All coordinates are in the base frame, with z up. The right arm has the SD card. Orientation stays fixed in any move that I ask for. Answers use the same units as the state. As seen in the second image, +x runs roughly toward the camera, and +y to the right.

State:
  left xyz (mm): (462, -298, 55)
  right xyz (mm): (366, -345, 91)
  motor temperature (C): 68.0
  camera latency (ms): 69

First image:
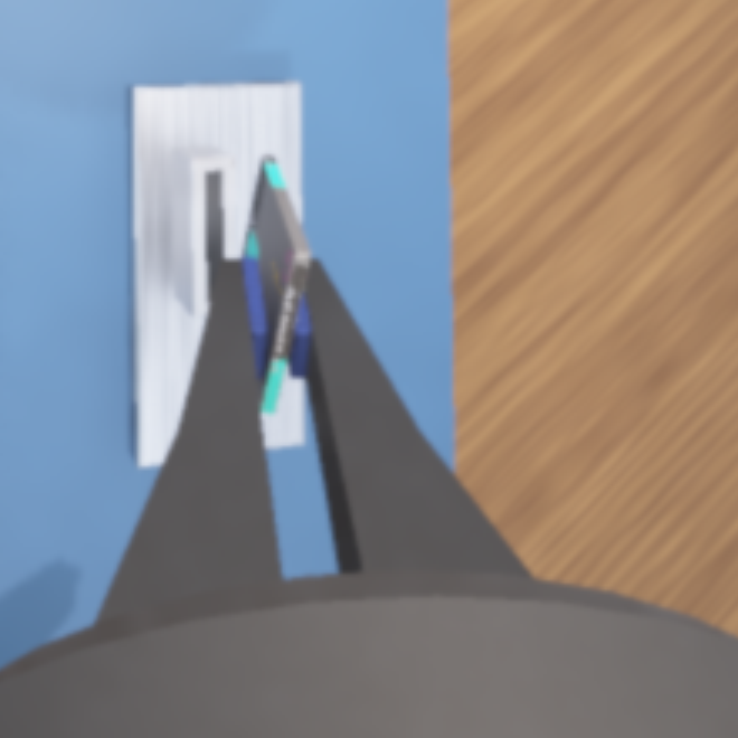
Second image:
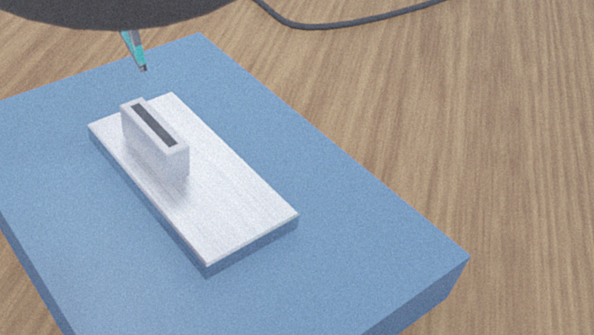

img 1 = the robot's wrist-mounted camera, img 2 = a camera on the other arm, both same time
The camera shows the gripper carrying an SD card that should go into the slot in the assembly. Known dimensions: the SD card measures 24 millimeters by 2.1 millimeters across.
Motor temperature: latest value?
68.0 C
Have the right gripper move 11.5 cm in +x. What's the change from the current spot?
(115, 0, 0)
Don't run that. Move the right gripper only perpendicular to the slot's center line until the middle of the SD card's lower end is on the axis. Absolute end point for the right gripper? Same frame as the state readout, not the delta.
(372, -338, 91)
